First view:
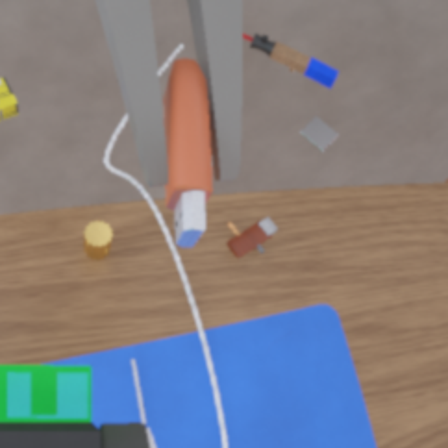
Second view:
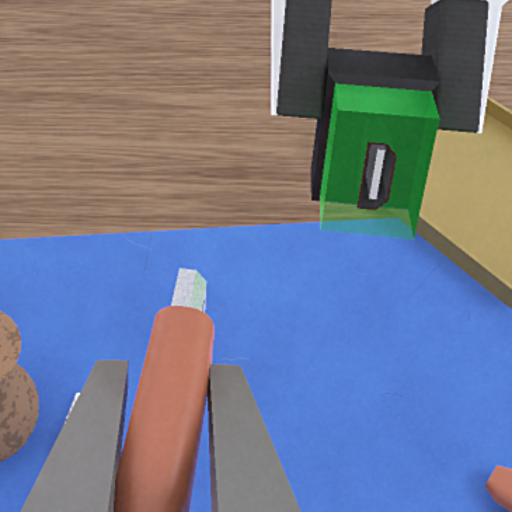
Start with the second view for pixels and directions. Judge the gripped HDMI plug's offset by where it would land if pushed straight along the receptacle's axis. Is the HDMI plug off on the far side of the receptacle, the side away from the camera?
Yes
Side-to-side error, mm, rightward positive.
-32 mm
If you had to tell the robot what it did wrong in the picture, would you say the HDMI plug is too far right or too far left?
I'd say it's too far left.
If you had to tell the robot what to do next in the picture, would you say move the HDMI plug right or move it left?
I'd say move it right.
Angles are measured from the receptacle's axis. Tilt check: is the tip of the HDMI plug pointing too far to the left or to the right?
right
